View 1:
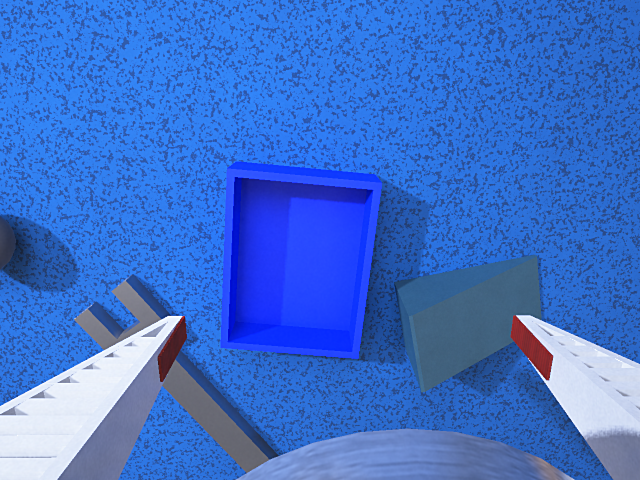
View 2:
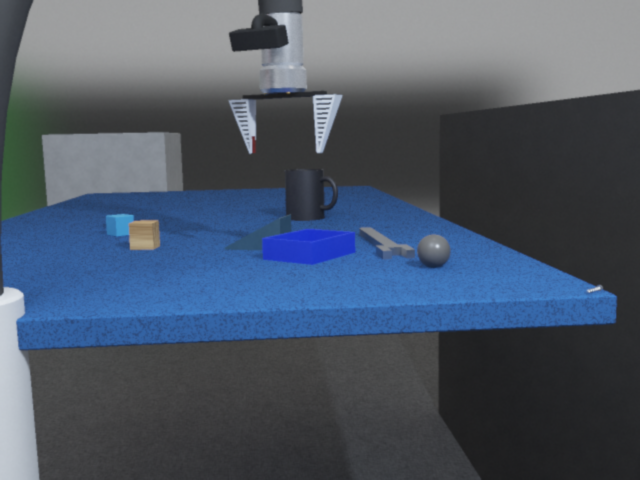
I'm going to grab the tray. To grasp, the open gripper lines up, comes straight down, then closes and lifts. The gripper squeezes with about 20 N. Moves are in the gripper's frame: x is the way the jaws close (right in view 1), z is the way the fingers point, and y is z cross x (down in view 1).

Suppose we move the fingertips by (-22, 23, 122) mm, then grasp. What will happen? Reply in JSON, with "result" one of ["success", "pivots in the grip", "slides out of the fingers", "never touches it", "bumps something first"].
{"result": "success"}
